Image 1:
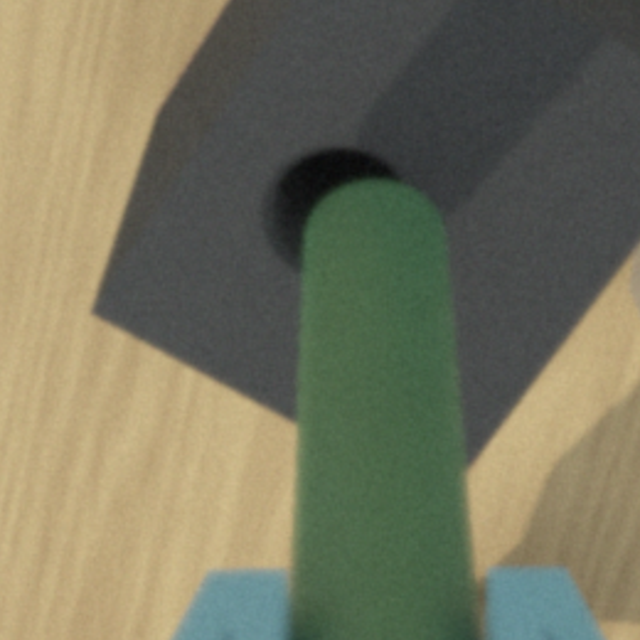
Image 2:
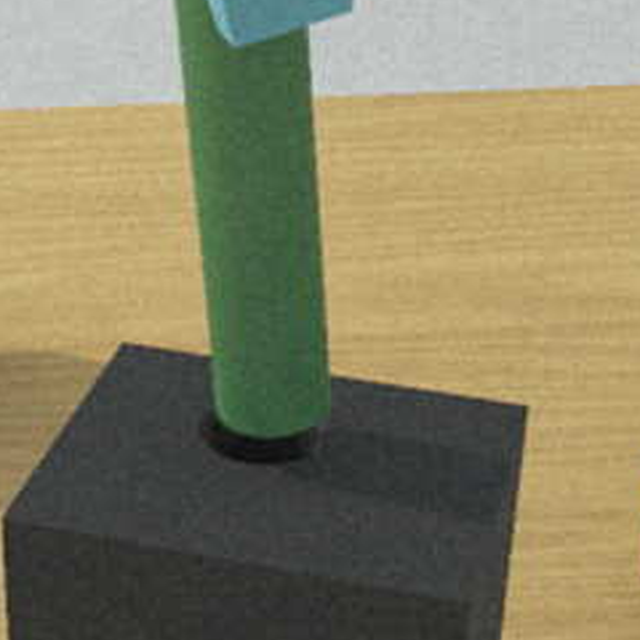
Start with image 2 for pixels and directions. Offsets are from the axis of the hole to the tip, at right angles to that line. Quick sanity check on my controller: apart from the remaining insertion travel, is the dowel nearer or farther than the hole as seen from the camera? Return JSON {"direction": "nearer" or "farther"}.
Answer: {"direction": "nearer"}
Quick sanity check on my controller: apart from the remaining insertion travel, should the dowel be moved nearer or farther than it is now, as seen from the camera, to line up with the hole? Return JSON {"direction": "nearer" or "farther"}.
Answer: {"direction": "farther"}
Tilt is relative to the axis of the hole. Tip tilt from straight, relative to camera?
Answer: 3° away from the camera.
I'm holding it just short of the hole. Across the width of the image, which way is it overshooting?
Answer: To the right.
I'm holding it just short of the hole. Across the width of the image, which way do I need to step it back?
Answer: To the left.
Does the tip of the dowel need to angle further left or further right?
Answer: Further left
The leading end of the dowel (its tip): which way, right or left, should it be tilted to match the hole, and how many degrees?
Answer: Left, 6°
